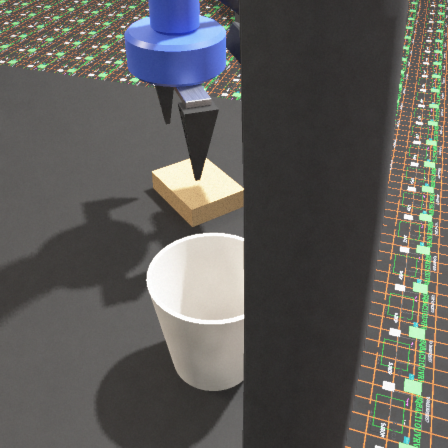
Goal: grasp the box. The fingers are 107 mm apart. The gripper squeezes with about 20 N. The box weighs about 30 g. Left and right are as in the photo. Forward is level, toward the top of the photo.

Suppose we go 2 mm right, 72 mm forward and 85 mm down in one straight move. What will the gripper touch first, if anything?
The box
